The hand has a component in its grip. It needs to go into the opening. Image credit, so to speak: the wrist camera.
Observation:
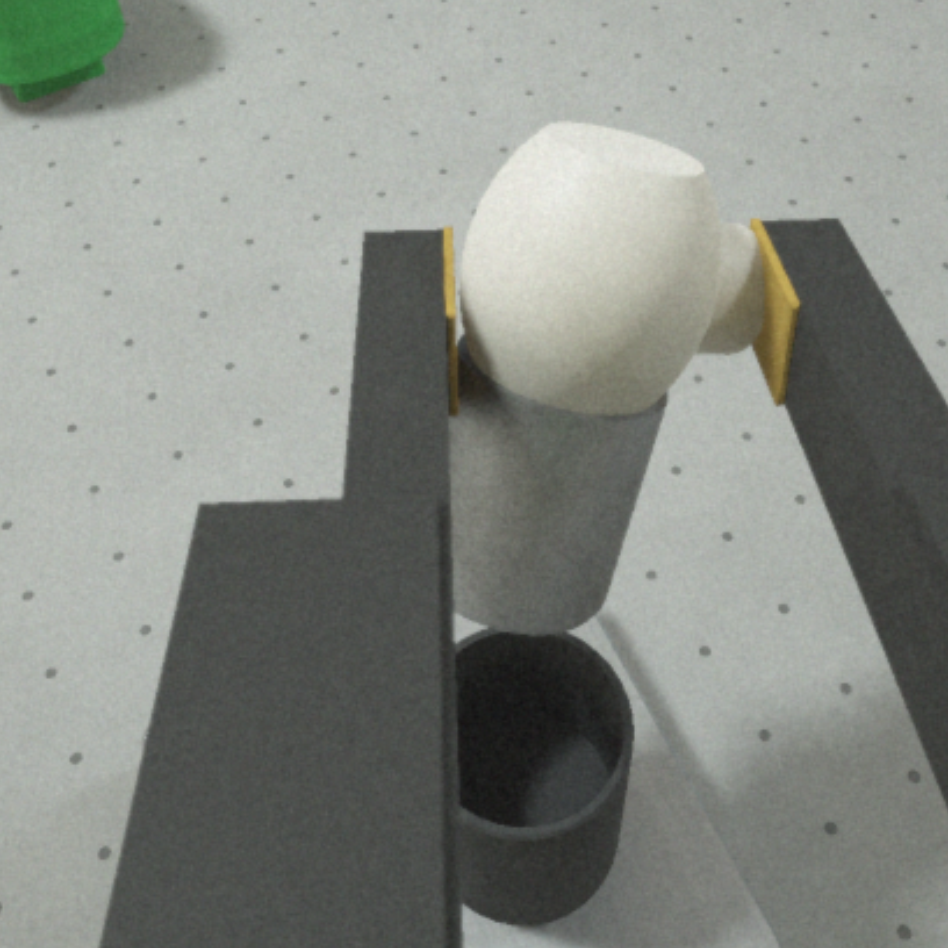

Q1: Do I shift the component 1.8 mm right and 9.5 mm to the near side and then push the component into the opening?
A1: Not yet. Tilt the component's top 14° left and 26° to the near side, pivoting on its tip. Then make that move, and guide it straight in.
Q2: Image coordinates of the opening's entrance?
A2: (522, 723)
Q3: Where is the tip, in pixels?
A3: (506, 573)
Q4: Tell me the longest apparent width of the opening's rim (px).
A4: 202 px
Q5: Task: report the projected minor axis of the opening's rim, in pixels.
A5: 196 px
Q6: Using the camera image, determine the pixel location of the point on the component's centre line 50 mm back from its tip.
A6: (619, 164)
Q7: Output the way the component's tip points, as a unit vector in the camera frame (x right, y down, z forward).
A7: [-0.23, 0.92, 0.33]
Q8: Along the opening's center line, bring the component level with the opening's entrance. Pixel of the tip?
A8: (507, 650)
